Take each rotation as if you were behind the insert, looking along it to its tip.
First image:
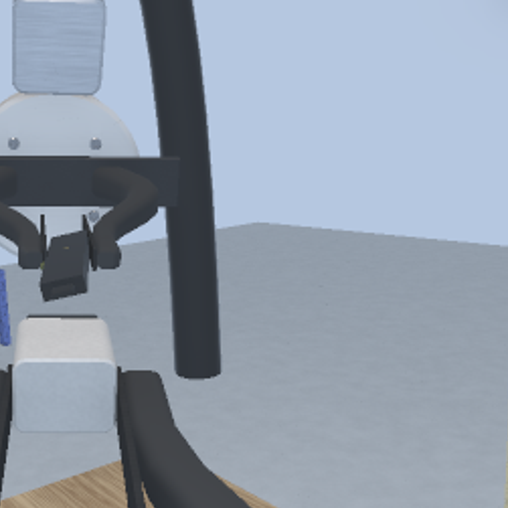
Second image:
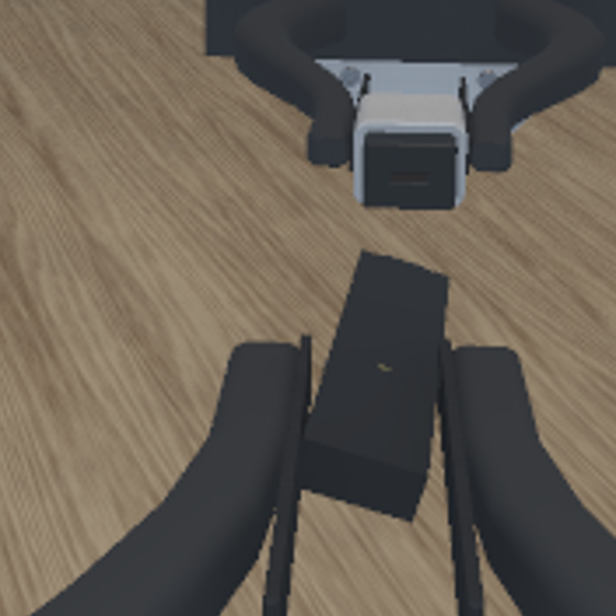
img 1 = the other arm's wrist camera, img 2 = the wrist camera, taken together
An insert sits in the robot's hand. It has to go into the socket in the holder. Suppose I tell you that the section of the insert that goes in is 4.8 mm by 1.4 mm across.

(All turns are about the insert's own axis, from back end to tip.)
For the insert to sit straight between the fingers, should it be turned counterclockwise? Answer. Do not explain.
Yes
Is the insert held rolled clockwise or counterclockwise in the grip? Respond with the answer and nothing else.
Clockwise
